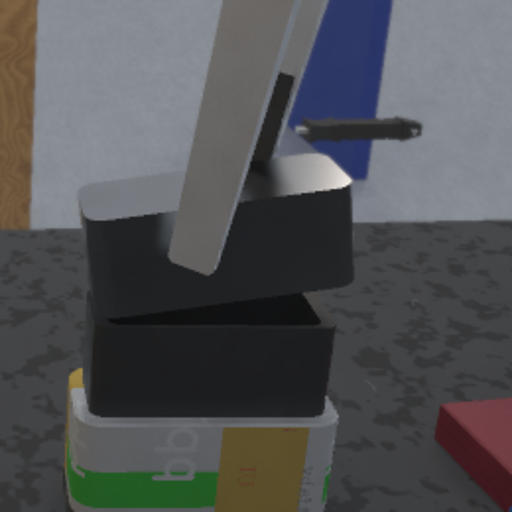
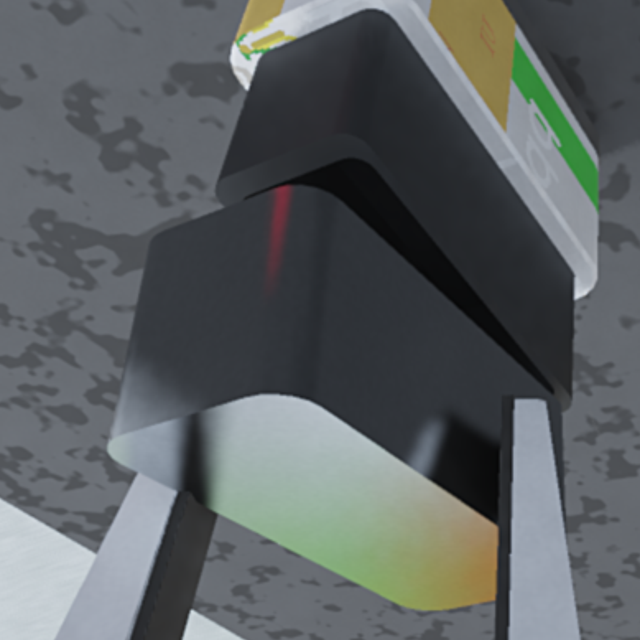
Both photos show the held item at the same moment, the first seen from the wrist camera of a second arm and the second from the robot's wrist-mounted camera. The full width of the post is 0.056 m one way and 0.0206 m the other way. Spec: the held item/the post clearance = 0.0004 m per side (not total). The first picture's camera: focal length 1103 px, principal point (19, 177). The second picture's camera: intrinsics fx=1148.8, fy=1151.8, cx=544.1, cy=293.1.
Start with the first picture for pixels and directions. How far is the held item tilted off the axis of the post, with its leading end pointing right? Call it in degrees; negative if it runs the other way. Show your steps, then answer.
Leading end at (217, 281)
10 mm back along its center line: (214, 242)
If it were straight, that would be at (221, 242)
The difference has a component of 6.7 px left
At about 4.39 px/mm, that's 6.7 / 4.39 = 1.5 mm
Its rear end leans asin(1.5 / 10) = 9° that way, so its leading end points right
Final answer: 9
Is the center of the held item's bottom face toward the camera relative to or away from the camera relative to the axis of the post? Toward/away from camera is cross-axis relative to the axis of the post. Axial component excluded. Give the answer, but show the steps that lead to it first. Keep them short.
The first picture: leading end at (217, 281), post at (208, 307)
The second picture: leading end at (379, 338), post at (410, 308)
Let g be the gap along the axis, d the offset away from the first picture's camera, and s the offset to the right in the first picture
s ≈ 1.4 mm
In the first picture it looks 6.3 mm out along the axis: 0.9 g + 0.44 d = 6.3
In the second picture it looks -3.2 mm across the axis (right is positive): -0.92 d - 0.39 s = -3.2
Solving: g = 5.6 mm, d = 2.9 mm
Final answer: Away
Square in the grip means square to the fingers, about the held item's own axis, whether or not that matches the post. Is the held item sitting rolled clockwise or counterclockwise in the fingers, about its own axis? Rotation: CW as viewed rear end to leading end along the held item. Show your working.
Across its leading end, its midline runs from (91, 298) to (342, 263)
Square in the fingers, that would run from (99, 272) to (347, 291)
So it's rolled about 28° counterclockwise
Final answer: Counterclockwise
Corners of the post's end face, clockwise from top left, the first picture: (85, 287), (313, 288), (340, 328), (94, 327)
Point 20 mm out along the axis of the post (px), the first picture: (216, 228)
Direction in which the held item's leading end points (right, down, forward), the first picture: [0.13, 0.93, 0.33]
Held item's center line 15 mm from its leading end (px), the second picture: (372, 449)
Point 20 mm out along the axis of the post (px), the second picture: (390, 439)
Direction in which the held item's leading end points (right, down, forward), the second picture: [-0.02, -0.84, 0.55]
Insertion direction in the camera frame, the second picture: [0.04, -0.75, 0.66]
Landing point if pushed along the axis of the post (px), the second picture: (385, 303)
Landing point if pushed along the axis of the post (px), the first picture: (215, 302)
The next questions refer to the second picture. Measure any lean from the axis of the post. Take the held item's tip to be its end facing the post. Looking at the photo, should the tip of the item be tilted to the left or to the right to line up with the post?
To the right.
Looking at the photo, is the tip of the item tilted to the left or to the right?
To the left.
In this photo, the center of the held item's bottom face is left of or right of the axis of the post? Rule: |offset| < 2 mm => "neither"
Left
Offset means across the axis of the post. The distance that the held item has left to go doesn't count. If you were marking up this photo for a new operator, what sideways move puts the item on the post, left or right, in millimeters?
Right, 3.2 mm
